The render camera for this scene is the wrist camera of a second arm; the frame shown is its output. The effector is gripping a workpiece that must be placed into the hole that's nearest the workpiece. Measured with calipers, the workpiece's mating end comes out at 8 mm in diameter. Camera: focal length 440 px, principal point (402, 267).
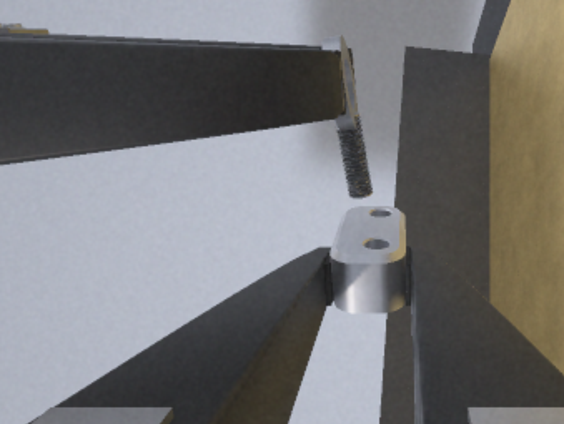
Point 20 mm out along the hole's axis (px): (375, 184)
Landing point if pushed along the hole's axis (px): (363, 243)
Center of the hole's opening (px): (376, 243)

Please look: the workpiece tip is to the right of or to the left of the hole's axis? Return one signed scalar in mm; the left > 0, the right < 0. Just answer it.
4.5

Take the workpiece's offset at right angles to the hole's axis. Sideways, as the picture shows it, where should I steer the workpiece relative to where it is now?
Further right
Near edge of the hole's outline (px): (377, 248)

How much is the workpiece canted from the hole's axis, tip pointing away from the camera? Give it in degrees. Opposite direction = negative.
0
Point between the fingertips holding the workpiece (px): (348, 79)
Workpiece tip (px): (361, 194)
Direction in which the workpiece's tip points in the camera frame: [0.13, 0.87, 0.47]
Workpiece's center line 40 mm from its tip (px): (336, 55)
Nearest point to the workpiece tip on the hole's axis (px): (375, 194)
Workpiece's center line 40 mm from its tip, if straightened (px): (354, 53)
